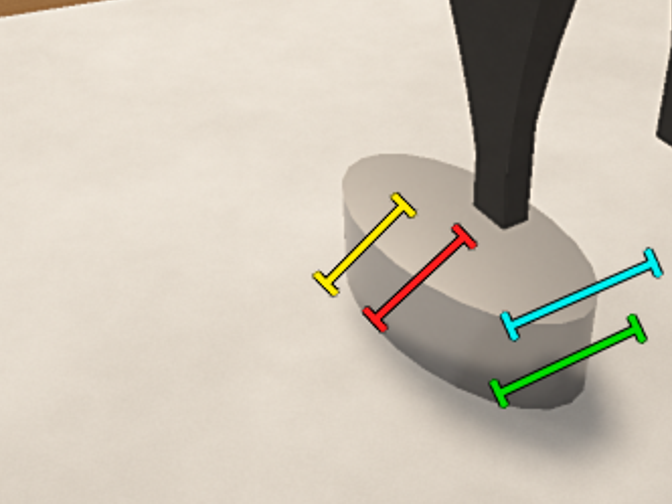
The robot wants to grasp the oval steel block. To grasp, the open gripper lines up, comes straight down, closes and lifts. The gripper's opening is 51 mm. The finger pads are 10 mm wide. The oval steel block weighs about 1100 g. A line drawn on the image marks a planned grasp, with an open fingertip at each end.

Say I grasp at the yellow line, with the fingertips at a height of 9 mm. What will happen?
It slips out of the fingers as they lift.
